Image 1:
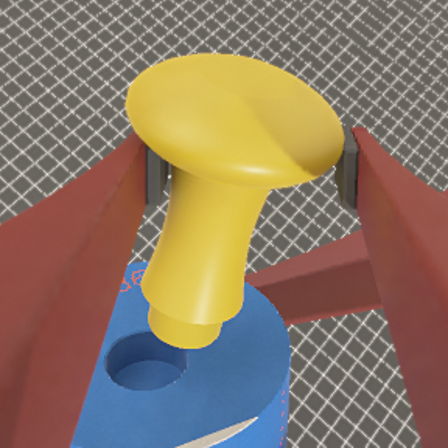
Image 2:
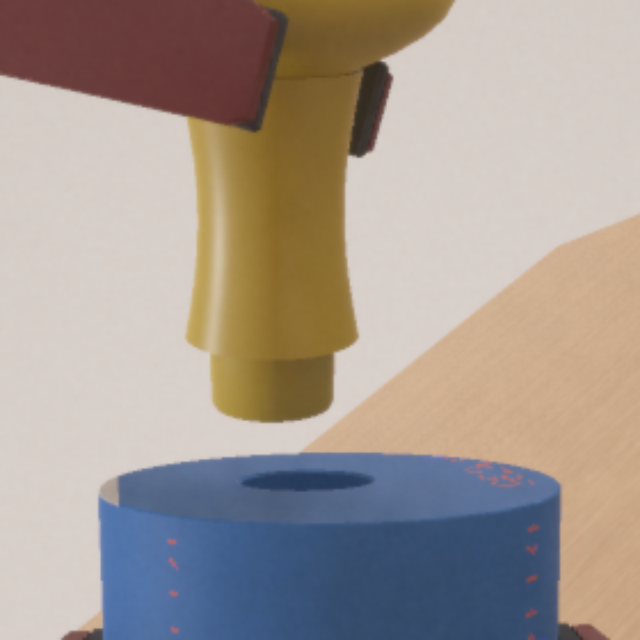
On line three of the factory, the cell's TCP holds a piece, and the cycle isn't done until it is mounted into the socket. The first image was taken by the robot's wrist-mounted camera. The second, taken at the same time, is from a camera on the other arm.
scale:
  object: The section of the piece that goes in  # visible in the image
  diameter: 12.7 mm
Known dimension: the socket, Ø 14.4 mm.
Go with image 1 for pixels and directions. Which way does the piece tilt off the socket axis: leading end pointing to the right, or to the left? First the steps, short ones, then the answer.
Leading end at (183, 325)
30 mm back along its center line: (221, 175)
If it were straight, that would be at (180, 179)
The difference has a component of 42.2 px to the right
At about 6.31 px/mm, that's 42.2 / 6.31 = 6.7 mm
Its tail end leans asin(6.7 / 30) = 13° that way, so its leading end points to the left
Final answer: Left
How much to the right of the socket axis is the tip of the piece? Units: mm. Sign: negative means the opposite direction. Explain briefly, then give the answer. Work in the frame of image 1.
Leading end at (183, 325), socket at (146, 358)
Gap along the axis ≈ 9.0 mm
Pushed straight in, it lands at (184, 364)
Its miss has a component of 37.4 px to the right
Scale that way ≈ 5.72 px/mm
Offset = 37.4 / 5.72 = 6.5 mm
Final answer: 6.5
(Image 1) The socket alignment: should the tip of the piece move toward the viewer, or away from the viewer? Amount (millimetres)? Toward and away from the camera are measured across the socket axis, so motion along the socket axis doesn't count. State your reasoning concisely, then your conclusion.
Image 1: leading end at (183, 325), socket at (146, 358)
Image 2: leading end at (272, 403), socket at (306, 479)
Let g be the gap along the axis, d the offset away from image 1's camera, and s the offset to the right in image 1
s ≈ 6.5 mm
In image 1 it looks 5.0 mm out along the axis: 0.72 g + 0.69 d - 0.02 s = 5.0
In image 2 it looks 8.0 mm out along the axis: 0.99 g - 0.03 d - 0.15 s = 8.0
Solving: g = 9.0 mm, d = -2.0 mm
Final answer: Away, 2.0 mm
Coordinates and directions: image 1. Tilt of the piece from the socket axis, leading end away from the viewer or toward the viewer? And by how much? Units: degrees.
Toward, 4°
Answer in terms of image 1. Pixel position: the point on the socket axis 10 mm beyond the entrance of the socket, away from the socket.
(144, 315)
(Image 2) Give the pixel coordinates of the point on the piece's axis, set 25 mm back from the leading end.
(270, 157)
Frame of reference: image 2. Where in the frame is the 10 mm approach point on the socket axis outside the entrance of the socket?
(305, 388)
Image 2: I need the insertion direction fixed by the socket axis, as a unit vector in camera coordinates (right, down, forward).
[0.01, 0.99, 0.17]
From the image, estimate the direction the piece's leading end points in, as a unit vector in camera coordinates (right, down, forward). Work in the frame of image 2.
[-0.01, 0.92, 0.39]
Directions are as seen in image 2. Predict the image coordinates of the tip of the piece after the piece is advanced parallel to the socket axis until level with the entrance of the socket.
(274, 488)
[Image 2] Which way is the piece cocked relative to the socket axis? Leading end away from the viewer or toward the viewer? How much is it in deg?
Away, 13°
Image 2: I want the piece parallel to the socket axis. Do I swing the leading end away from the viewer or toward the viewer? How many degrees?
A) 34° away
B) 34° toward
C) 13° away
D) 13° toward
D
